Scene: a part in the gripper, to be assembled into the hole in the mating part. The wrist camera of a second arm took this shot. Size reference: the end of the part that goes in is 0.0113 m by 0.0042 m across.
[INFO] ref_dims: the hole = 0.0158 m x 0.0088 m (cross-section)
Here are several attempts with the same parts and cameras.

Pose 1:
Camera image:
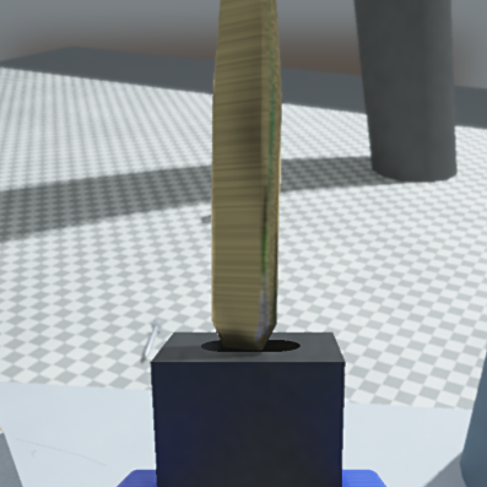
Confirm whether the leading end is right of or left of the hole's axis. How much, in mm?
left, 1.2 mm

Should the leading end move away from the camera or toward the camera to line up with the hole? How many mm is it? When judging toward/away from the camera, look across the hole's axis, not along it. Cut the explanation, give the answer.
away, 3.1 mm

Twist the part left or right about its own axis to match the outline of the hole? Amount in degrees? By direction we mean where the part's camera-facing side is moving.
right, 30°

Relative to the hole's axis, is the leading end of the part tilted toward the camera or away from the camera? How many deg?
toward, 6°

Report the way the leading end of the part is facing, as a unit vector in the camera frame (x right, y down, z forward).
[-0.02, 0.99, 0.16]

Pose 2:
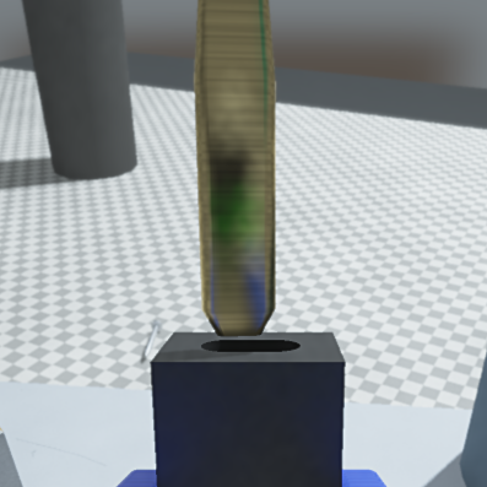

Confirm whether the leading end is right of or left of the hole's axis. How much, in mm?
left, 1.8 mm

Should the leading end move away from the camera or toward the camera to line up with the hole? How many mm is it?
away, 3.3 mm

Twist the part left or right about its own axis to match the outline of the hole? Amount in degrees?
left, 6°

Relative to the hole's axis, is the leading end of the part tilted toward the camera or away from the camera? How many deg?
0°

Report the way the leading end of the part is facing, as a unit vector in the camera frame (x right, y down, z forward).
[0.00, 0.97, 0.26]

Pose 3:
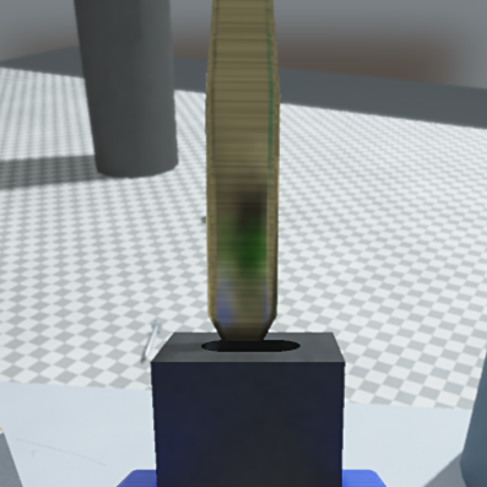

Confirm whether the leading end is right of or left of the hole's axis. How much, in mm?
left, 1.3 mm

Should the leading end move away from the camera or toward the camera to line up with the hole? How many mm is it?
toward, 0.9 mm

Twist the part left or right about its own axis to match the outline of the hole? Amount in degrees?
0°

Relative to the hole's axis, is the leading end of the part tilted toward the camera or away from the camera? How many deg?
toward, 4°

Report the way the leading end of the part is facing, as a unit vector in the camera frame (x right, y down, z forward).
[-0.01, 0.98, 0.19]

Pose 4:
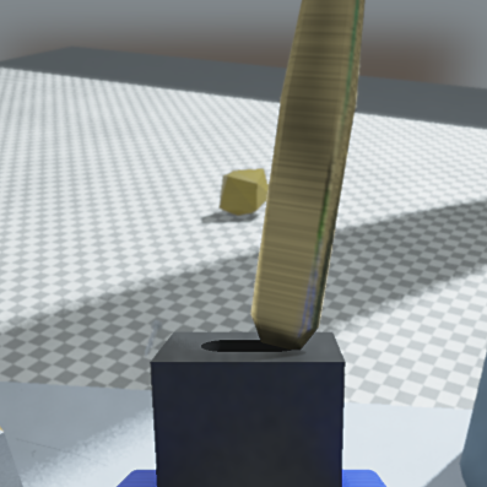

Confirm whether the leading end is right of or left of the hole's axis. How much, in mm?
right, 4.7 mm

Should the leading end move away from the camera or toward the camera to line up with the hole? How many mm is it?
away, 2.5 mm

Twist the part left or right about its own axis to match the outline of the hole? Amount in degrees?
right, 25°

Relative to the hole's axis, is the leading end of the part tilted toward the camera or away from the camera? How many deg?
toward, 1°

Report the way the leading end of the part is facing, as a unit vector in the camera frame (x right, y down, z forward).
[-0.15, 0.96, 0.24]
